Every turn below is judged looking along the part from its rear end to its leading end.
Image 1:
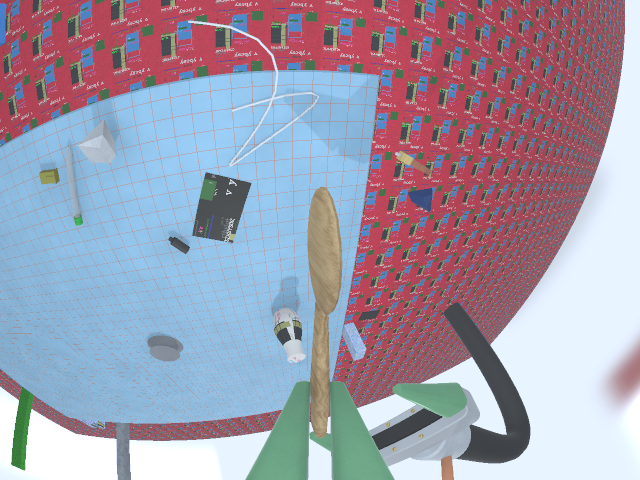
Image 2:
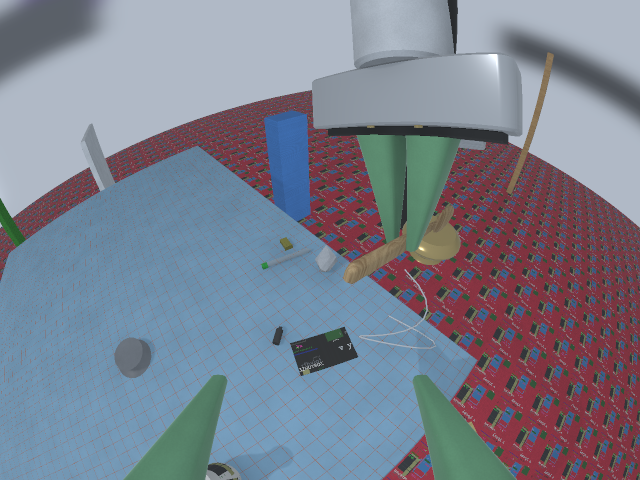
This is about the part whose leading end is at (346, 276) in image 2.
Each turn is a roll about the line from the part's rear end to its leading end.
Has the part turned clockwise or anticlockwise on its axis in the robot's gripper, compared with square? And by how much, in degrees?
17.6° anticlockwise
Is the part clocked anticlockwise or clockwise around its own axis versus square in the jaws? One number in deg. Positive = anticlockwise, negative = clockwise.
17.6
